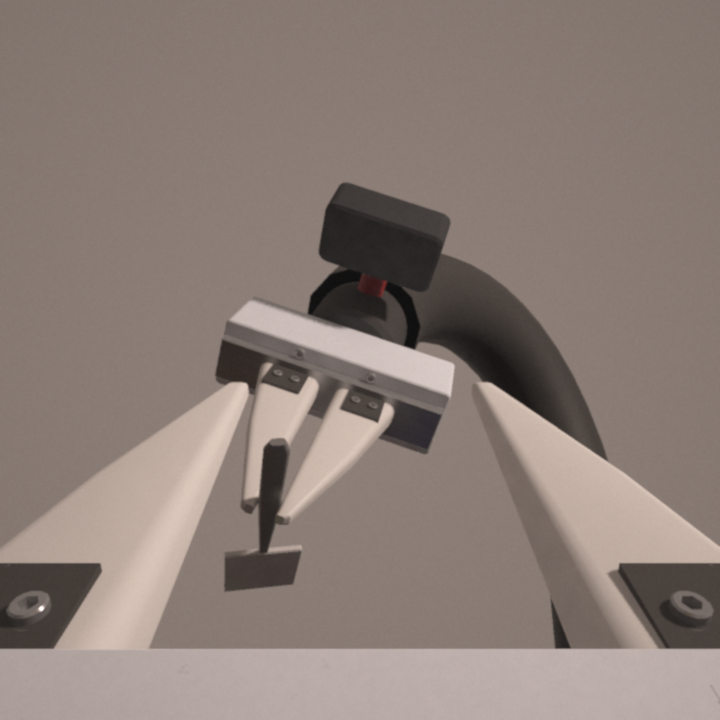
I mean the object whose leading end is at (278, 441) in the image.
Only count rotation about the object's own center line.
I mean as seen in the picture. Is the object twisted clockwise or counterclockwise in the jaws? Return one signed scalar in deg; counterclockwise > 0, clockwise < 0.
26
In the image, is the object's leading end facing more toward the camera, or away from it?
toward
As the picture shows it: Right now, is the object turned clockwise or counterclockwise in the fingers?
counterclockwise
